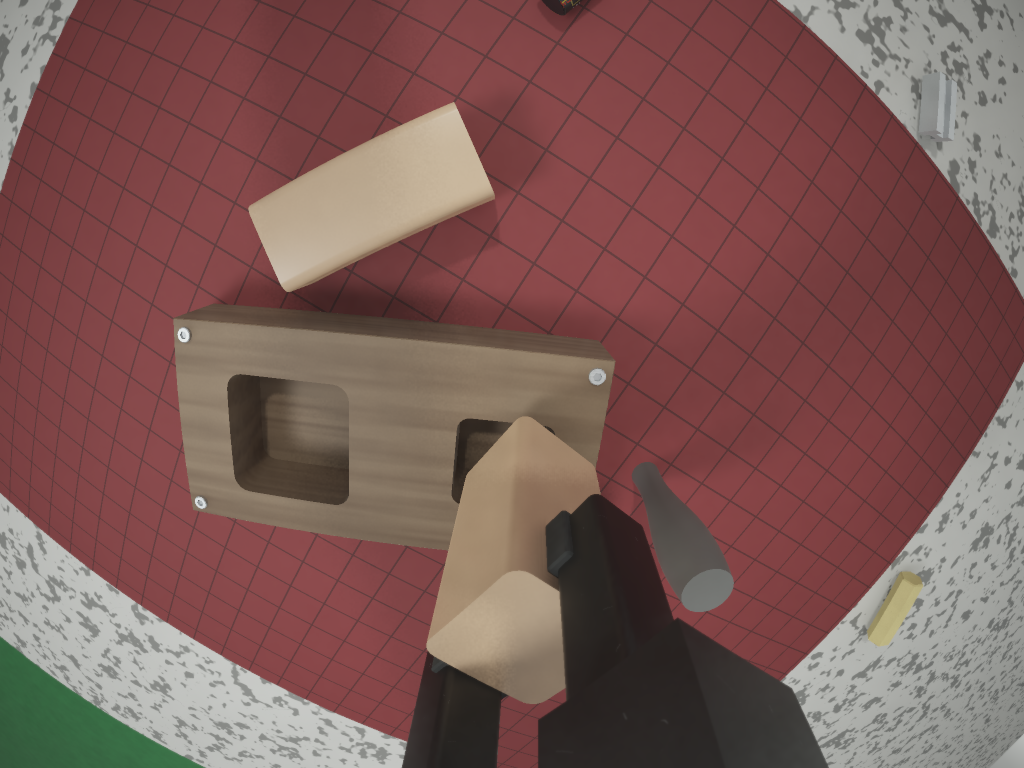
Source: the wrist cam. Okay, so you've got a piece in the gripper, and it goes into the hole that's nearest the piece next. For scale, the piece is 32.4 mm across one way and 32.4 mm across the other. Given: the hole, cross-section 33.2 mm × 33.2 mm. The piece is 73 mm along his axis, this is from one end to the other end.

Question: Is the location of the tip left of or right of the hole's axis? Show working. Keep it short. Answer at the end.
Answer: Tip at x=530, y=476, hole at x=502, y=466
Gap along the axis ≈ 9.7 mm
Pushed straight in, it lands at x=528, y=463
Its miss has a component of 26.6 px right
Scale that way ≈ 2.93 px/mm
Offset = 26.6 / 2.93 = 9.1 mm
So: right
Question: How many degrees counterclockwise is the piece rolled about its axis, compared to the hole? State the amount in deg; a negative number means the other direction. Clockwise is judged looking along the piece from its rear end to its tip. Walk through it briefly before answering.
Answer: Across its tip, its midline runs from x=491, y=447 to x=567, y=503
Matched to the hole, that would run from x=480, y=470 to x=579, y=481
So it's rolled about 32° clockwise
So: -32
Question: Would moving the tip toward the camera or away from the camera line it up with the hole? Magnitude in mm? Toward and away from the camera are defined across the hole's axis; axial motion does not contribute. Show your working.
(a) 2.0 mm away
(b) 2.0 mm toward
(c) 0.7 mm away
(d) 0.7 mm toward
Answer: Tip at x=530, y=476, hole at x=502, y=466
Gap along the axis ≈ 9.7 mm
Pushed straight in, it lands at x=528, y=463
Its miss has a component of 1.8 px toward the camera
Scale that way ≈ 2.61 px/mm
Offset = 1.8 / 2.61 = 0.7 mm
So: c
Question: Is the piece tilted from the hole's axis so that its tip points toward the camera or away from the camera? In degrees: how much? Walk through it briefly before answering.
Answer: If it were straight, the piece would be seen about 28° from end-on
It's seen about 29° from end-on
Its rear end leans 29 - 28 = 1° away from the camera, so its tip points toward the camera
So: 1° toward
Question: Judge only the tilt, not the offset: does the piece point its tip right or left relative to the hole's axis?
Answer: right
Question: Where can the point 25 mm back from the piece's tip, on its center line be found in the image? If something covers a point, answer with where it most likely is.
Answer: x=529, y=519
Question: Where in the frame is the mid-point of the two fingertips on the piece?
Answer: x=527, y=592
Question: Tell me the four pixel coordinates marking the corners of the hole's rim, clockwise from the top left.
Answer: x=457, y=417, x=557, y=427, x=543, y=512, x=450, y=503
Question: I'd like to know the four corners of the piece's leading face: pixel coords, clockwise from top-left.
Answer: x=523, y=411, x=600, y=470, x=536, y=533, x=460, y=480
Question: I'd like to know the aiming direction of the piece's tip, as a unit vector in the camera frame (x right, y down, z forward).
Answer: [0.04, -0.33, 0.94]
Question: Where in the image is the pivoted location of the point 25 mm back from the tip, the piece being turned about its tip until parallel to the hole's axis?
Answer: x=535, y=516
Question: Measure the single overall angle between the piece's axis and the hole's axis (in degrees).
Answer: 4
